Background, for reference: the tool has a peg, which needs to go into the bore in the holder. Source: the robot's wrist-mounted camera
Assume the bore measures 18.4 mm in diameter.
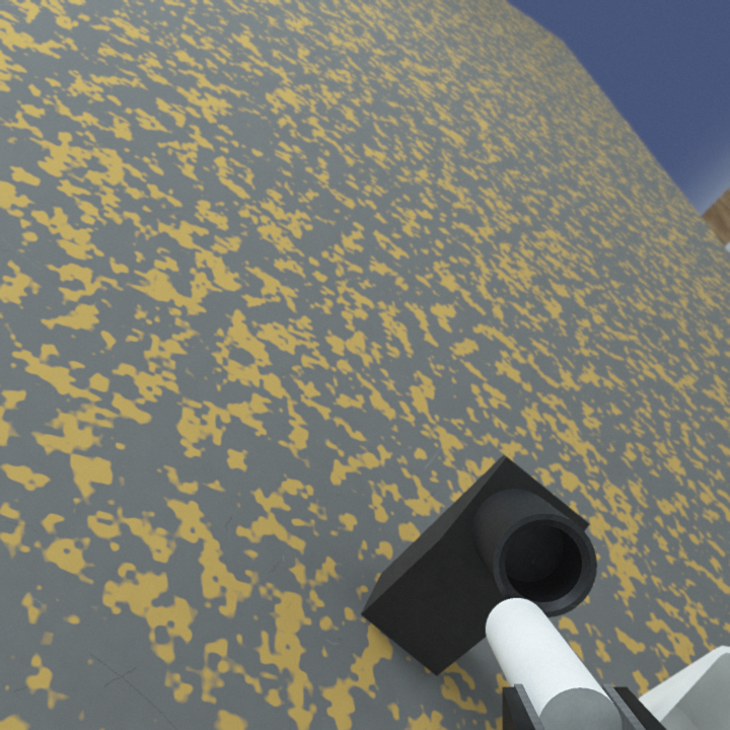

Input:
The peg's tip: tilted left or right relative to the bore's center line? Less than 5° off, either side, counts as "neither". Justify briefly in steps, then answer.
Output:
Tip at (516, 629)
50 mm back along its center line: (574, 722)
If it were straight, that would be at (570, 722)
The difference has a component of 4.5 px right
At about 5.78 px/mm, that's 4.5 / 5.78 = 0.8 mm
Its tail end leans asin(0.8 / 50) = 1° that way, so its tip points left
Final answer: neither
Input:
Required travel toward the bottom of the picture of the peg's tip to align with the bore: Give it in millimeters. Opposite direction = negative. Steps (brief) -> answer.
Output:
Tip at (516, 629), bore at (545, 565)
Gap along the axis ≈ 2.4 mm
Pushed straight in, it lands at (514, 626)
Its miss has a component of 60.4 px toward the bottom of the picture
Scale that way ≈ 4.22 px/mm
Offset = 60.4 / 4.22 = 14.3 mm
Final answer: -14.3
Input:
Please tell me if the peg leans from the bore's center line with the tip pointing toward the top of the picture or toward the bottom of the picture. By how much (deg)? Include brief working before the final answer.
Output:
Tip at (516, 629)
50 mm back along its center line: (574, 722)
If it were straight, that would be at (570, 722)
The difference has a component of 0.2 px toward the top of the picture
At about 5.78 px/mm, that's 0.2 / 5.78 = 0.0 mm
Its tail end leans asin(0.0 / 50) = 0° that way
Final answer: 0°
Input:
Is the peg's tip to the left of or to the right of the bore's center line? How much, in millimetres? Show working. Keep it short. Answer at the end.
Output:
Tip at (516, 629), bore at (545, 565)
Gap along the axis ≈ 2.4 mm
Pushed straight in, it lands at (514, 626)
Its miss has a component of 30.1 px left
Scale that way ≈ 4.22 px/mm
Offset = 30.1 / 4.22 = 7.1 mm
Final answer: Left, 7.1 mm
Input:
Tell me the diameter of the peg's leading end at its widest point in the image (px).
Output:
62 px
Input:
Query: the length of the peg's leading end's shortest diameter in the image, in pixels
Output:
62 px
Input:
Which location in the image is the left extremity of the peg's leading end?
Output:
(485, 629)
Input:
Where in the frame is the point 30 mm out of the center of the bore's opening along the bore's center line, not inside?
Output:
(578, 602)
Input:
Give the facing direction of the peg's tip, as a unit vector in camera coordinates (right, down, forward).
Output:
[-0.02, 0.00, 1.00]
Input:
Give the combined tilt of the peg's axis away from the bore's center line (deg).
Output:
1°
